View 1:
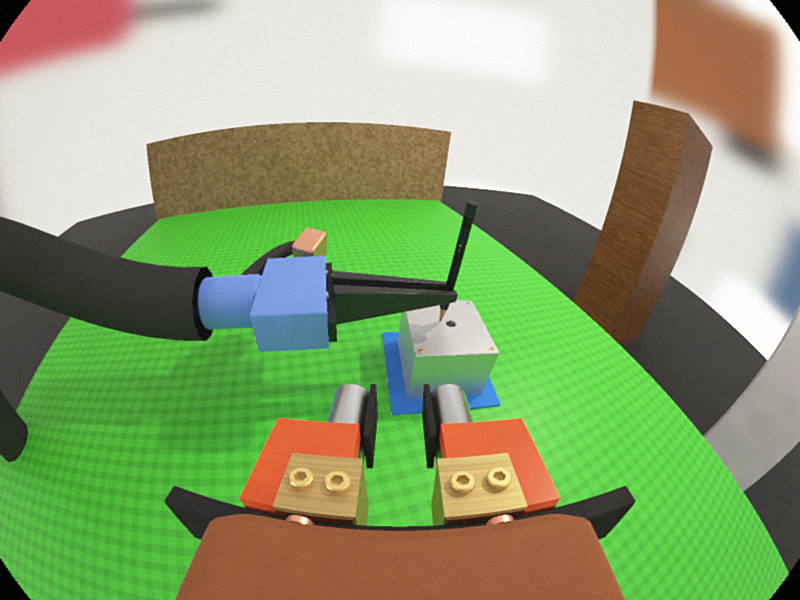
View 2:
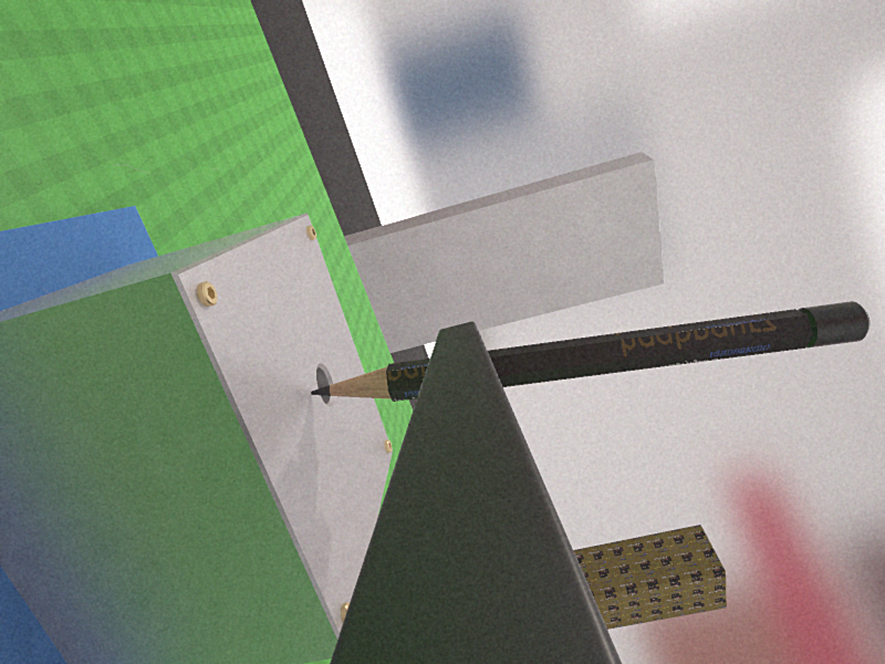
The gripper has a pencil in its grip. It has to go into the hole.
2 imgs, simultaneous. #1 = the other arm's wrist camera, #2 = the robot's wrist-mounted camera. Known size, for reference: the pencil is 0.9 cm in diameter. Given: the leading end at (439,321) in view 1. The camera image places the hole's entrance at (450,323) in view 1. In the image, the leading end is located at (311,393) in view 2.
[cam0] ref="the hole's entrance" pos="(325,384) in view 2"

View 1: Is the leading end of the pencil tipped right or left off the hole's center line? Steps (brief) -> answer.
Leading end at (439,321)
50 mm back along its center line: (451,281)
If it were straight, that would be at (449,277)
The difference has a component of 3.0 px right
At about 1.13 px/mm, that's 3.0 / 1.13 = 2.7 mm
Its back end leans asin(2.7 / 50) = 3° that way, so its leading end points left
So: Left
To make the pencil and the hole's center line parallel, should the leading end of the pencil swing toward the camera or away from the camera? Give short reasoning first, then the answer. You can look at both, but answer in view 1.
If it were straight, the pencil would be seen about 54° from end-on
It's seen about 47° from end-on
Its back end leans 54 - 47 = 7° toward the camera, so its leading end points away from the camera
So: Toward
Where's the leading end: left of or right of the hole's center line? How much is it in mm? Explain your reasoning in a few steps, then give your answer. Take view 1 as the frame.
Leading end at (439,321), hole at (450,323)
Gap along the axis ≈ 0.2 mm
Pushed straight in, it lands at (439,321)
Its miss has a component of 11.1 px left
Scale that way ≈ 1.02 px/mm
Offset = 11.1 / 1.02 = 10.9 mm
So: Left, 10.9 mm
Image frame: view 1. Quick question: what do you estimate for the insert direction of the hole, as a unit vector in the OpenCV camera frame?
[-0.10, 0.83, 0.55]
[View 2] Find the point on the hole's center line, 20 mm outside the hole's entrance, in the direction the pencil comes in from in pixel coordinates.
(399,366)
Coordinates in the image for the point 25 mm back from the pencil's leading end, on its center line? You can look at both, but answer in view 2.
(415,379)
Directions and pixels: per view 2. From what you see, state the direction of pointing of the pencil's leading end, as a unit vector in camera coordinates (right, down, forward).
[-0.99, 0.14, 0.07]
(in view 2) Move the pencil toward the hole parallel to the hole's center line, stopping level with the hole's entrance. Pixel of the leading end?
(310,393)
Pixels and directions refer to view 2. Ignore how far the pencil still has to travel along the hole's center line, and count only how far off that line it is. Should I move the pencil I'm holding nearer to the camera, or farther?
I should move it farther.
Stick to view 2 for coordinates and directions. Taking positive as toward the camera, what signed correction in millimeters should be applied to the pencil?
-11.0 mm
